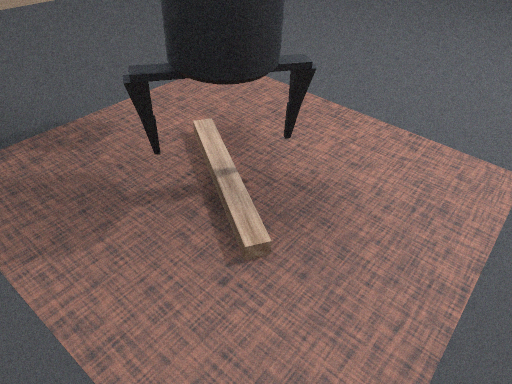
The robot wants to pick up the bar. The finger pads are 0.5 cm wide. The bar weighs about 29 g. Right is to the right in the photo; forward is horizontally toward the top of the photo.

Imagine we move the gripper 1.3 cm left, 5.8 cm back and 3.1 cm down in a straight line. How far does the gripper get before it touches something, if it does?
All the way
